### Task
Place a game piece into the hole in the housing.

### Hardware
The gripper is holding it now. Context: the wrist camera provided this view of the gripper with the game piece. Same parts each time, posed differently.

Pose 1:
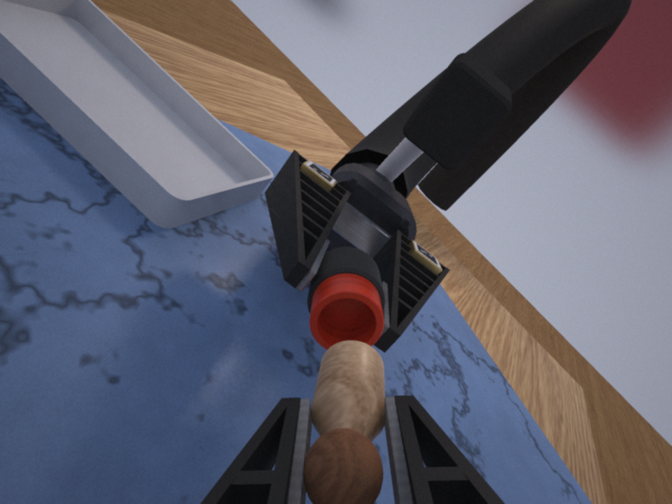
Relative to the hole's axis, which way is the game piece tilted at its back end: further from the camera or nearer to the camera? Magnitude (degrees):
3° nearer
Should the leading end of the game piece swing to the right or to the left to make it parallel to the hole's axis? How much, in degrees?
5° left
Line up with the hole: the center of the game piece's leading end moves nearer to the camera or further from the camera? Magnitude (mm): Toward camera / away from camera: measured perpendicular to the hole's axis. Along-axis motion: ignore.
6 mm nearer
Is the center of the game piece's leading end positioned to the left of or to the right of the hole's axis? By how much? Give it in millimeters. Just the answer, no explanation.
1 mm right

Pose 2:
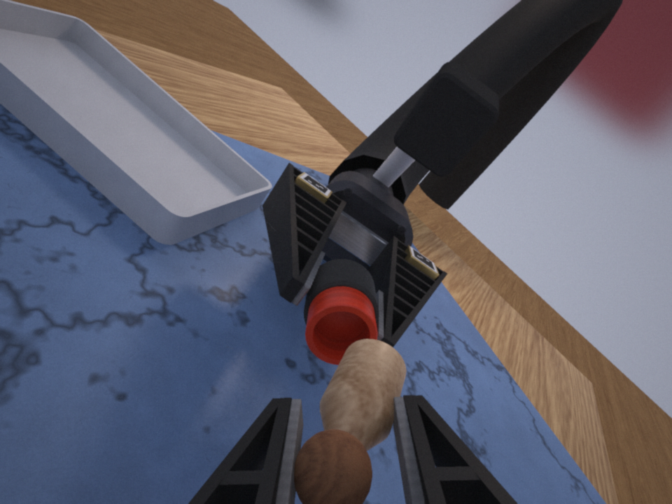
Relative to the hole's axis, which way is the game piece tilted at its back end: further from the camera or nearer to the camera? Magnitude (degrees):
0°
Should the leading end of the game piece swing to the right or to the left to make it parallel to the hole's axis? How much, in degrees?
19° left
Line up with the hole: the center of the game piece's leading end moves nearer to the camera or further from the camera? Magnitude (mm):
0 mm
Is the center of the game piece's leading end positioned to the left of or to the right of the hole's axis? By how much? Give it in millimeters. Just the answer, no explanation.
9 mm right

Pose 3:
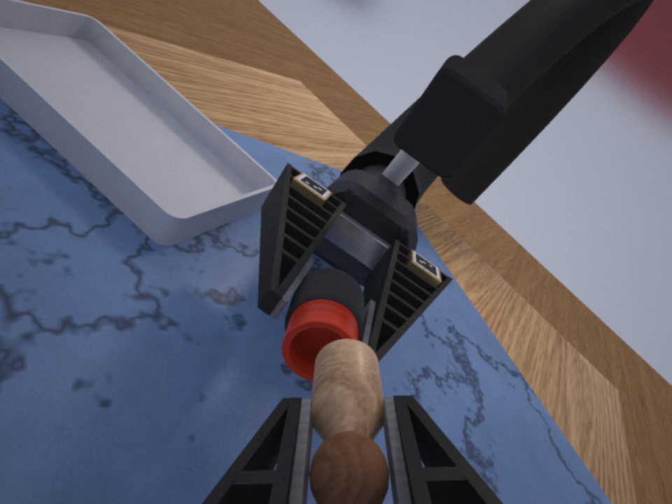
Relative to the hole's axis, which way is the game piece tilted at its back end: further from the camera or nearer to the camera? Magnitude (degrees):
2° nearer
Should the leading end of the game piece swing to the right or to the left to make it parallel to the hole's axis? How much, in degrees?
4° right
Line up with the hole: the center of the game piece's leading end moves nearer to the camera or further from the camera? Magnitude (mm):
2 mm further
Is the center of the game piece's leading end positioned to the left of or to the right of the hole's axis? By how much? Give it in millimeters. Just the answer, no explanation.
8 mm right

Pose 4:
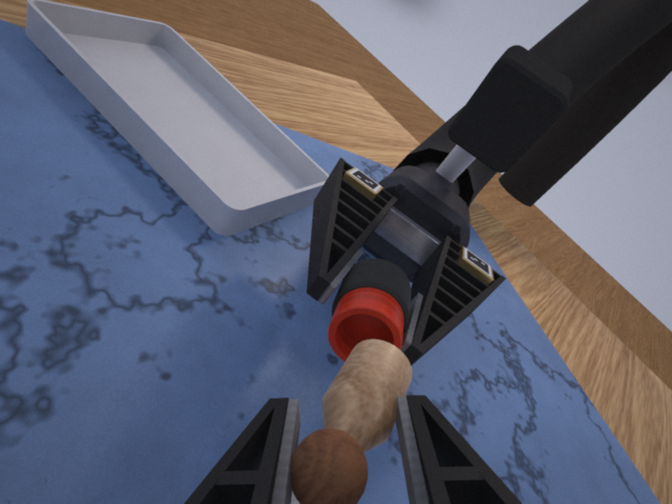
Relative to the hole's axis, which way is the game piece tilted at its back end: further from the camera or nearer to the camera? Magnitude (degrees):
3° further
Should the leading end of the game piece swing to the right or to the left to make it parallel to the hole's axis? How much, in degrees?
12° left
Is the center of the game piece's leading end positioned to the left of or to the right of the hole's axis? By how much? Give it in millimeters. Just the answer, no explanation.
6 mm right

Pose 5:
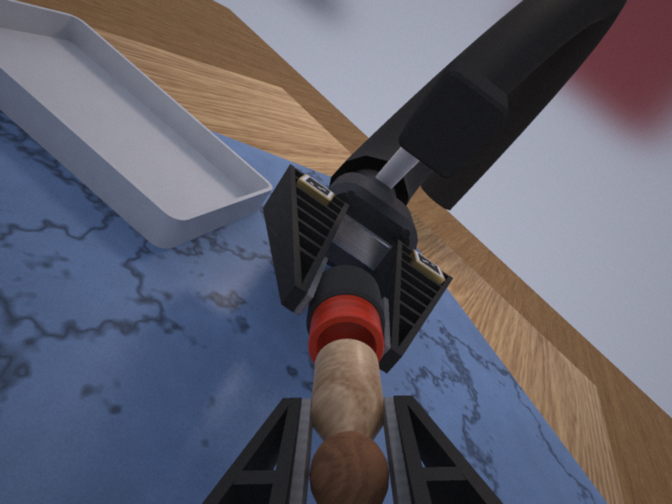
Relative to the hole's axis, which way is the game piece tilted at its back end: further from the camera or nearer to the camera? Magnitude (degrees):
0°
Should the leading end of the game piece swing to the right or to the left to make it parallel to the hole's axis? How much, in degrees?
0°
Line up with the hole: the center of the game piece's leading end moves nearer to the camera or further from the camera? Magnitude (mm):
0 mm
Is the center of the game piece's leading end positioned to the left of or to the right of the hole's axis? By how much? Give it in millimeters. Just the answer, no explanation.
0 mm

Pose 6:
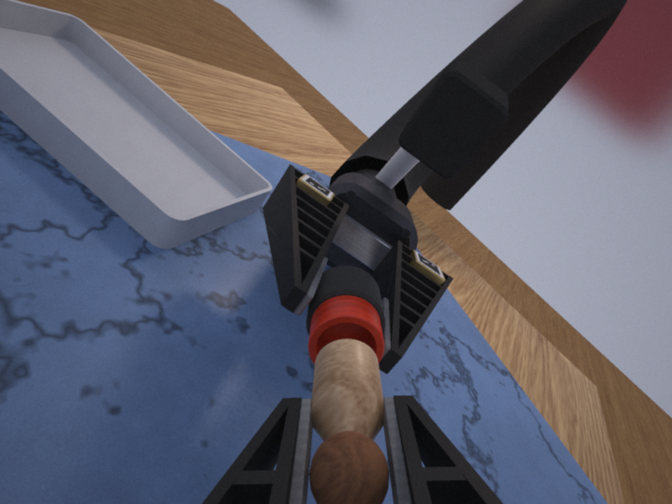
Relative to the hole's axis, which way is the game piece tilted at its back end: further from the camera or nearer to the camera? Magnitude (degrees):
0°
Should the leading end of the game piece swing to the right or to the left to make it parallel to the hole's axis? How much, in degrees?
0°
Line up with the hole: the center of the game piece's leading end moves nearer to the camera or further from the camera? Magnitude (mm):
0 mm
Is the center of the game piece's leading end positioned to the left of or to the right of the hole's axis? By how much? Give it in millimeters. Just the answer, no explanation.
0 mm

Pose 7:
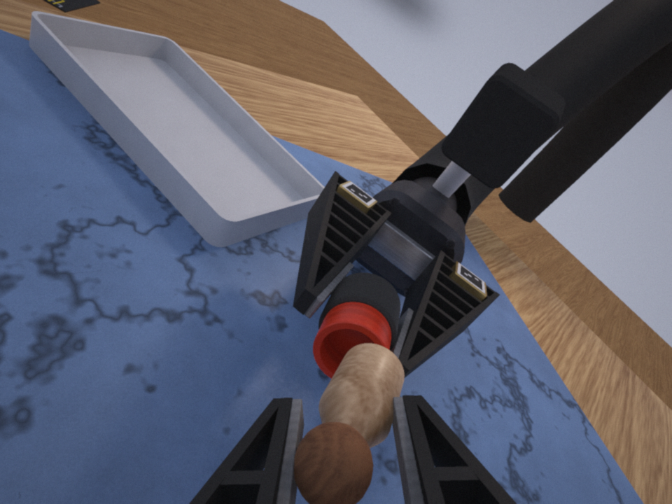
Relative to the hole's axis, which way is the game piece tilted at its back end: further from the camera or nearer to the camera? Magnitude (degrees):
3° nearer
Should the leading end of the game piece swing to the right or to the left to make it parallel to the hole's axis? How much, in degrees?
7° left
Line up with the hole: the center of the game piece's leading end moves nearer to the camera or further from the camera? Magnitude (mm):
2 mm further
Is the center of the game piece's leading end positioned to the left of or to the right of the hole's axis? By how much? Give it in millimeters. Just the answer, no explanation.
7 mm right

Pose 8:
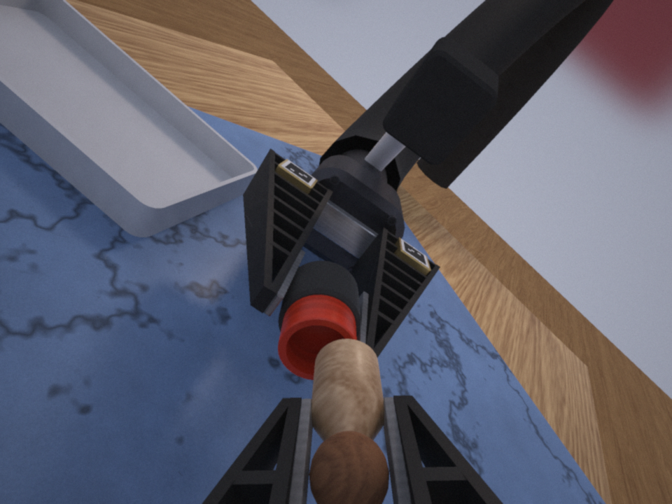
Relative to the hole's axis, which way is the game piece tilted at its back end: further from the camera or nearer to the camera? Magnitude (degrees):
4° nearer
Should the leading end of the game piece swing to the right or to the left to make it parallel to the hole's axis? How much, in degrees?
0°
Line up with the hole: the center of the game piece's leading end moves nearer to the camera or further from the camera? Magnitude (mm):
1 mm nearer
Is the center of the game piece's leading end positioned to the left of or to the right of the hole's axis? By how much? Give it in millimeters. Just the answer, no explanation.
8 mm right
